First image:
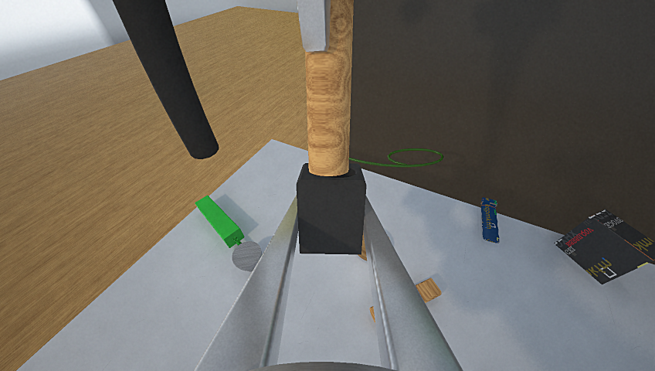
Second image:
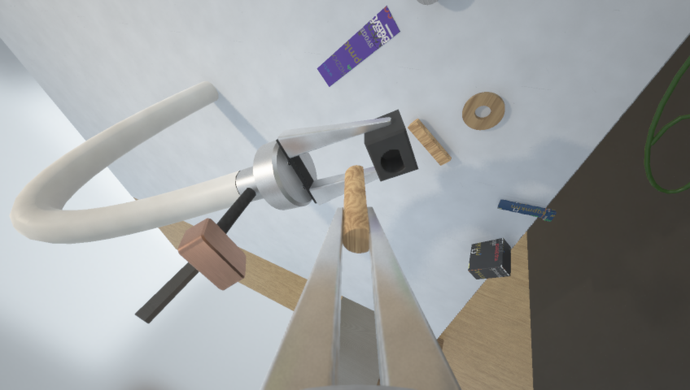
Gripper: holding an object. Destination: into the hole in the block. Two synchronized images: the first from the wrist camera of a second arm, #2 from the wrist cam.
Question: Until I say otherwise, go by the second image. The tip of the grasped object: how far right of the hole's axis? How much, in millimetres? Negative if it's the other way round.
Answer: -34
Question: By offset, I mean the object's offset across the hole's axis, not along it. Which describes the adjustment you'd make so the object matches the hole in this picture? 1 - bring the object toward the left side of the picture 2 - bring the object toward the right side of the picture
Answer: 2
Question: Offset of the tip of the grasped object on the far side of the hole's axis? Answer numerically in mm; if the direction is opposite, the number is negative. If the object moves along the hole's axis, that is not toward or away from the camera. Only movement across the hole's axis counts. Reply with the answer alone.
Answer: 4
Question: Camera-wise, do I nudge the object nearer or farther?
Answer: nearer
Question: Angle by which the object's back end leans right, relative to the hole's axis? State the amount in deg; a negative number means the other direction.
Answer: 3
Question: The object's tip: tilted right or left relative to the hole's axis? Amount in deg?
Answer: 3 deg left
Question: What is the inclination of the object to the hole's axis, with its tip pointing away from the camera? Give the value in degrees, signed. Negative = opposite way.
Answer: 1
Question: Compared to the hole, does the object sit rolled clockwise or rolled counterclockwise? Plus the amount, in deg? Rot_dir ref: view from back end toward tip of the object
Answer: 21 deg clockwise
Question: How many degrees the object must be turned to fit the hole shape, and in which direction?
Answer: 21° counterclockwise
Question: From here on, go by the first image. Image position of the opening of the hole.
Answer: (338, 170)
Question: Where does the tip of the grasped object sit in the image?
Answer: (328, 169)
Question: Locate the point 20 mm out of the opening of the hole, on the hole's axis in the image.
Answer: (338, 141)
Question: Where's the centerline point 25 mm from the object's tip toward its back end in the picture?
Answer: (328, 121)
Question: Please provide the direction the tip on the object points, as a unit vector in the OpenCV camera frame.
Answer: [0.00, 0.94, 0.35]
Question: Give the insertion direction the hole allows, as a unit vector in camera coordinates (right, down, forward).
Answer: [0.00, 0.92, 0.40]
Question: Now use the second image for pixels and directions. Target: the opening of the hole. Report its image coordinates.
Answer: (393, 161)
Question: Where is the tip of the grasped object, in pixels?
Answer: (356, 175)
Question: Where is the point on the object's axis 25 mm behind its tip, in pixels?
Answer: (357, 190)
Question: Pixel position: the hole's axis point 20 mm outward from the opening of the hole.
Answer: (396, 172)
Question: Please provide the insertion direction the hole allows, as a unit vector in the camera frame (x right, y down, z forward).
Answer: [0.06, -0.57, 0.82]
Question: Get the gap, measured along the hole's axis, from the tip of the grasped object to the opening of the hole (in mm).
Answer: 13
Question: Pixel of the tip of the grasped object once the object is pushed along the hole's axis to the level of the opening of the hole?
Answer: (356, 168)
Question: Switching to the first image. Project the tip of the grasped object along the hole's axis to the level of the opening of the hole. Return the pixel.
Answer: (328, 191)
